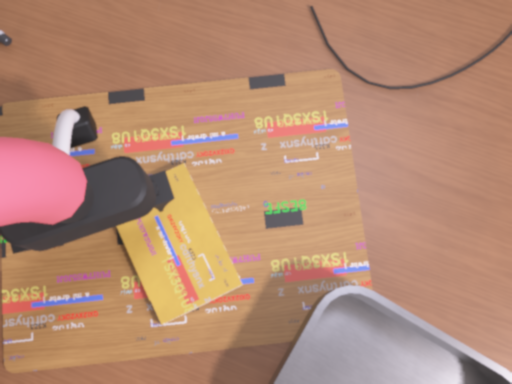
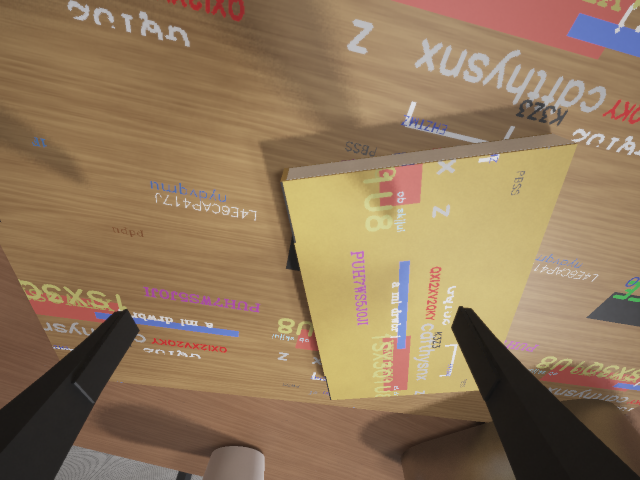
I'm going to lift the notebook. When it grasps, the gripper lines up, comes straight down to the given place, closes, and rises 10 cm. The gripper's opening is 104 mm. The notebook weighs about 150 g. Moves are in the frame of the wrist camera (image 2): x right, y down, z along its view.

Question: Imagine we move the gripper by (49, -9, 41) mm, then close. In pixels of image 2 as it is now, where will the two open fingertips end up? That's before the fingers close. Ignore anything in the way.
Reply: (295, 275) and (518, 272)

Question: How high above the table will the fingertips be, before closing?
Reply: 3 mm

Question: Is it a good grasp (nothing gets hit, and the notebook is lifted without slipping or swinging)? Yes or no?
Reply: Yes

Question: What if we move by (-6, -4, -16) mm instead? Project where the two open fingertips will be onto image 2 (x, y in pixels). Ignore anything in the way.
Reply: (73, 320) and (461, 316)

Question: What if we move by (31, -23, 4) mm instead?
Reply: (232, 250) and (539, 246)
